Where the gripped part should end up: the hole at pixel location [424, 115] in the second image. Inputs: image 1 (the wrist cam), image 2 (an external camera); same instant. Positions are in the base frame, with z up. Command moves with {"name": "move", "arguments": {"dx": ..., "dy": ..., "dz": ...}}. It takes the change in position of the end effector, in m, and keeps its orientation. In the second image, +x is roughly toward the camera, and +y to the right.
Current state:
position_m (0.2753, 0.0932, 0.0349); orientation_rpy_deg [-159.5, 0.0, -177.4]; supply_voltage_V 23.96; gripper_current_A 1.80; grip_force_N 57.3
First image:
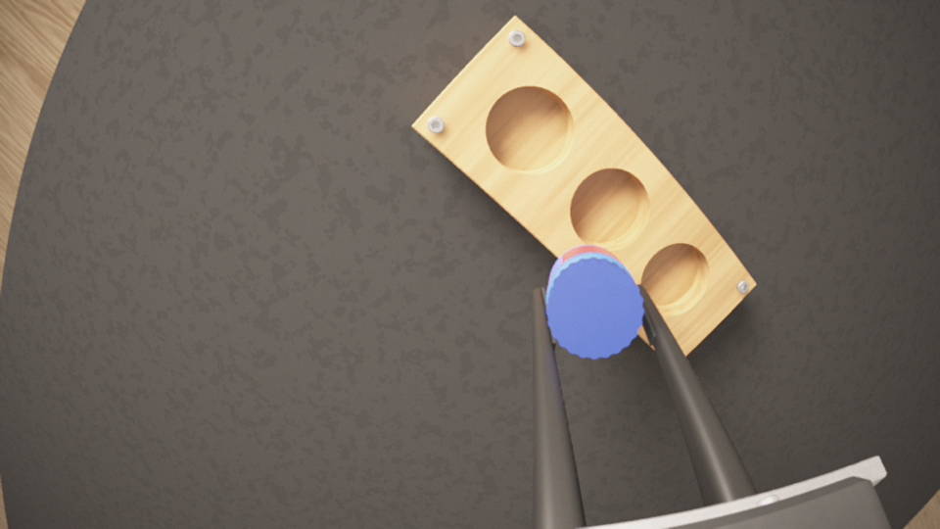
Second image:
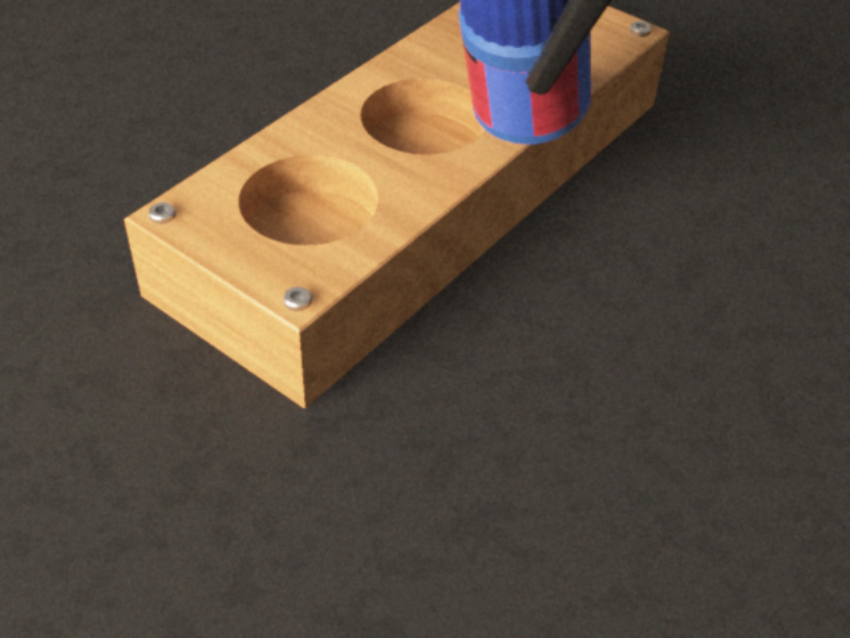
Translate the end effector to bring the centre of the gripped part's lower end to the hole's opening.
{"name": "move", "arguments": {"dx": -0.0085, "dy": -0.0228, "dz": -0.0091}}
